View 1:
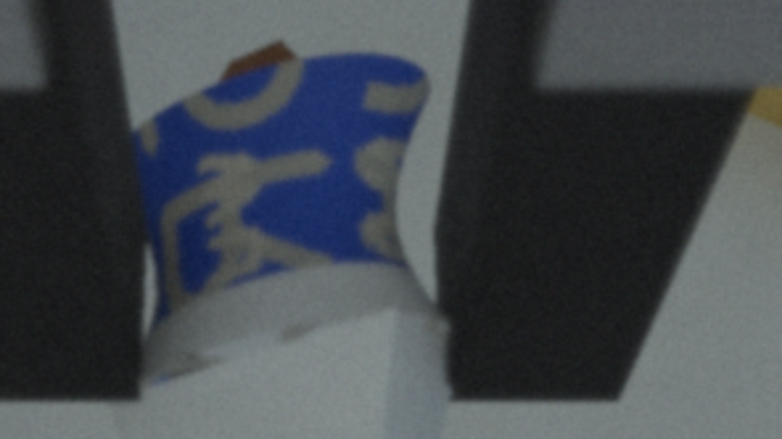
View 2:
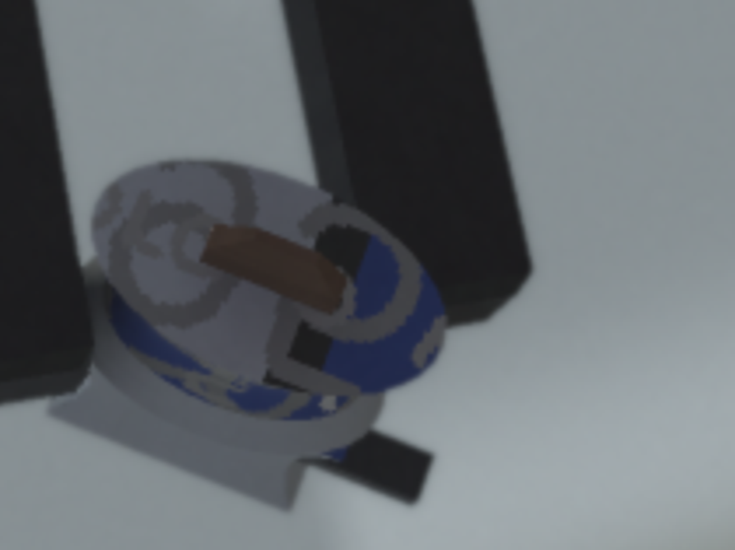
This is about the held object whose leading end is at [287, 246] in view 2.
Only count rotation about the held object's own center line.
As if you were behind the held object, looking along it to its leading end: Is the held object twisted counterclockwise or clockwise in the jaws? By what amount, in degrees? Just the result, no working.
32° counterclockwise
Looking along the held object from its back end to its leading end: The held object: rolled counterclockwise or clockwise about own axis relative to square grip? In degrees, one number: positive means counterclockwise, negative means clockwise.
32
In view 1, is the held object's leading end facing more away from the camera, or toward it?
Away
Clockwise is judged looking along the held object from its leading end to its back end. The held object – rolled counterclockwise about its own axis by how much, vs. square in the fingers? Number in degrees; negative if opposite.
-32
